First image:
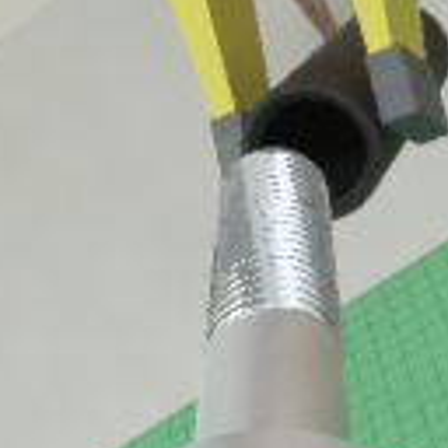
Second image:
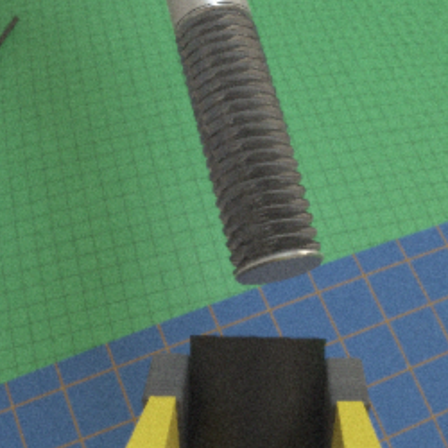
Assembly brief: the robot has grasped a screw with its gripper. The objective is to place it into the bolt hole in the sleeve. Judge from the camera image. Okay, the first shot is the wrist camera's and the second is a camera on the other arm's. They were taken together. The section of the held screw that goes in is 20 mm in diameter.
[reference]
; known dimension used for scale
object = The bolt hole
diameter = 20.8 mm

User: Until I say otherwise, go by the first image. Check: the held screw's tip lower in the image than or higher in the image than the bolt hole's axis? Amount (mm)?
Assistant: lower, 4 mm

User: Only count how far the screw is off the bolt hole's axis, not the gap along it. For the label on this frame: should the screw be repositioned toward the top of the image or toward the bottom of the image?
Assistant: Top

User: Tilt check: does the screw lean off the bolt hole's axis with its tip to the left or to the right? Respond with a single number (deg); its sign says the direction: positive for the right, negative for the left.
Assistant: -17

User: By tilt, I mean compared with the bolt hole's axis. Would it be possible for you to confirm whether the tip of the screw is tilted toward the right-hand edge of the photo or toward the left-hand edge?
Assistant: It is tilted toward the left-hand edge.
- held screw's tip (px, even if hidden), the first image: (274, 197)
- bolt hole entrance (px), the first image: (310, 154)
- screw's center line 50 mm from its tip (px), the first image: (274, 325)
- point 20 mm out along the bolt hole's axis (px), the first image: (279, 191)
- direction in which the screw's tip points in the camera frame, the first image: [0.01, -0.58, 0.81]
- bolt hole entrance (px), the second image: (257, 336)
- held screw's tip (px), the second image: (280, 271)
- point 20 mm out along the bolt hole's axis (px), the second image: (260, 239)
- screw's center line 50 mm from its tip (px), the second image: (226, 72)
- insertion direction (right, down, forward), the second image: [-0.02, 1.00, 0.03]
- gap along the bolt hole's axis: 14 mm
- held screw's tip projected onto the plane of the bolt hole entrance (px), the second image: (278, 337)
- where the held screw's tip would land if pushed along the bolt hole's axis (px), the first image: (295, 172)

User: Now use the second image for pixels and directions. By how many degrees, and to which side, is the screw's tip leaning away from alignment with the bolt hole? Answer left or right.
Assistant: 15 degrees, right
